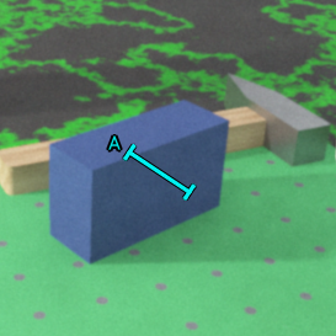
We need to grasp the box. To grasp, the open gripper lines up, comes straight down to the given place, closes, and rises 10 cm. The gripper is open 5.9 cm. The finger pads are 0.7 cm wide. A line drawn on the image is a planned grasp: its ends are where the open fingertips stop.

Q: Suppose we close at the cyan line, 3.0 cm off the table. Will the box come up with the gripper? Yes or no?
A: Yes
